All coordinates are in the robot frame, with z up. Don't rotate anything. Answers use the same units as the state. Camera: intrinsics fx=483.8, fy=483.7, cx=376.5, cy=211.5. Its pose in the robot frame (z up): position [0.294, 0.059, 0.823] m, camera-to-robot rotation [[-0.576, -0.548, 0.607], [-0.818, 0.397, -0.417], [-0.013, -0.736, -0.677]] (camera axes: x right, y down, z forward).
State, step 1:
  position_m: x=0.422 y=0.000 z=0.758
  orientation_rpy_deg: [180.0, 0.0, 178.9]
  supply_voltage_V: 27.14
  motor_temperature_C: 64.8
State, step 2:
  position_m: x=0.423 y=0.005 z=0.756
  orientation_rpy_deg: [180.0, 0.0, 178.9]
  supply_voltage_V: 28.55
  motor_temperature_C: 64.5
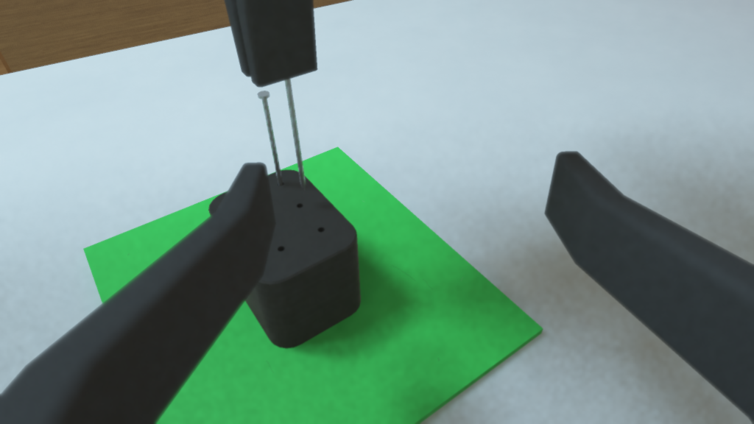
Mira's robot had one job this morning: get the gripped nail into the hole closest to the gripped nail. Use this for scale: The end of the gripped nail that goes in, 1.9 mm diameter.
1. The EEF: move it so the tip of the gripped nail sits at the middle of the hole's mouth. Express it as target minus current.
x=0.001 y=0.002 z=-0.007
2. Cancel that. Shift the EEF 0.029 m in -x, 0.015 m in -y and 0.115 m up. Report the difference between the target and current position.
x=-0.029 y=-0.015 z=0.115
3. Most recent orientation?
[180.0, 0.0, 178.9]
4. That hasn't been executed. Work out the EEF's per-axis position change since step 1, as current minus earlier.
x=0.001 y=0.005 z=-0.002
